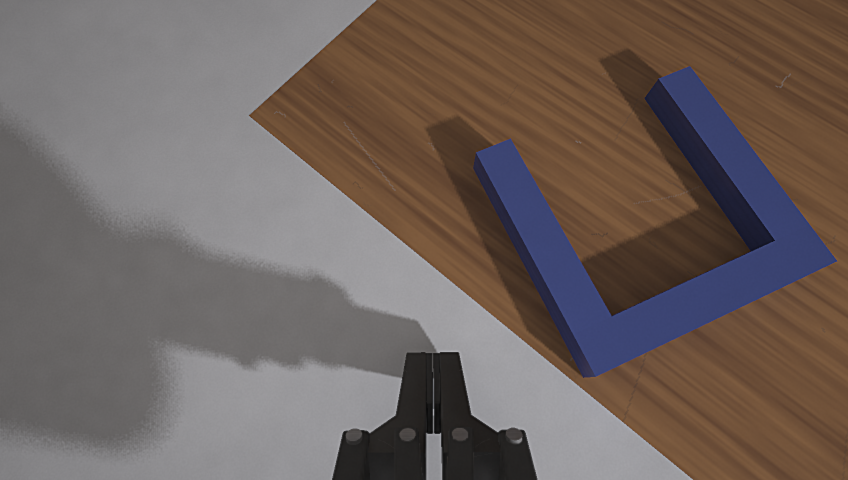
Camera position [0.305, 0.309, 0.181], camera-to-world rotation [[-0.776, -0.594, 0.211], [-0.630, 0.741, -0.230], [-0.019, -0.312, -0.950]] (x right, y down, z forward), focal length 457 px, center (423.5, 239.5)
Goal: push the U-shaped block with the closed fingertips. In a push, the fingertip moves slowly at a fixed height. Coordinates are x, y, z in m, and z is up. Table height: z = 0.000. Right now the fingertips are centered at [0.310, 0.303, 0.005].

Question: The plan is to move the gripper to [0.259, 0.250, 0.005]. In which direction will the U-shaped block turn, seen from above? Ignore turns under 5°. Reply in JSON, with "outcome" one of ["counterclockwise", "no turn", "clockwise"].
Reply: {"outcome": "counterclockwise"}

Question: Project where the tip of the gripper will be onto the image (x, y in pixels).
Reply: [628, 341]

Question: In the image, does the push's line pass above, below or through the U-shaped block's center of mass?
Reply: Below it

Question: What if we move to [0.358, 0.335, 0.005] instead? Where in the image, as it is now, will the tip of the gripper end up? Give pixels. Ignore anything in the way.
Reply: [281, 351]

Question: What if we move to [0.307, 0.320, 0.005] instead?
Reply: [408, 410]

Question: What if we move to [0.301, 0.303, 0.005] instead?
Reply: [452, 383]
